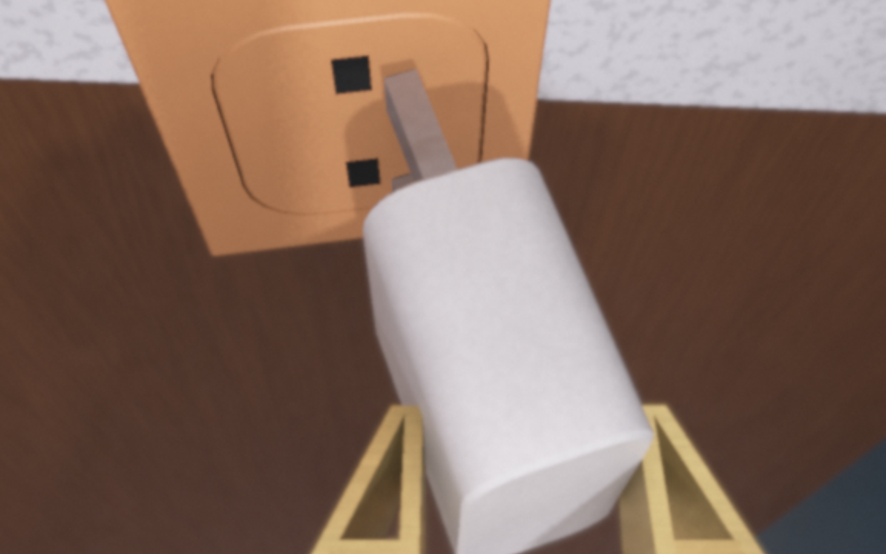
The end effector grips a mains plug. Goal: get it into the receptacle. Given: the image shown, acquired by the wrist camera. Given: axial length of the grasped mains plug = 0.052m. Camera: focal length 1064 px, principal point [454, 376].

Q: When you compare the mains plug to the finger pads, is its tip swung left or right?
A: left
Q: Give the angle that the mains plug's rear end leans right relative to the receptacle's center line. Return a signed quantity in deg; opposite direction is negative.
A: 11
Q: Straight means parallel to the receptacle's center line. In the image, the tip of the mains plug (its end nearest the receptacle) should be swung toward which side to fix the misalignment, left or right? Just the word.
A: right
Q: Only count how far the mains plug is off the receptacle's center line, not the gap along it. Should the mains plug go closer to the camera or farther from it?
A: Farther
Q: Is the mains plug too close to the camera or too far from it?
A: Too close
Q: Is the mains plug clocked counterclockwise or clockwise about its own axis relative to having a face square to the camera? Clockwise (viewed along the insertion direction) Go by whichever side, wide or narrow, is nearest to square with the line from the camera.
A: clockwise
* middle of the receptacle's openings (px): [358, 127]
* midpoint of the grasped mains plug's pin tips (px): [402, 139]
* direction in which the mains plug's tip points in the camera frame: [-0.33, -0.88, 0.34]
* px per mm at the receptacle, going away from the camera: 4.5
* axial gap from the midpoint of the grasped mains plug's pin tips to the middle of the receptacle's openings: 3.1 mm
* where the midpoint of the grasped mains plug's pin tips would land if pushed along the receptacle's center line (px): [399, 119]
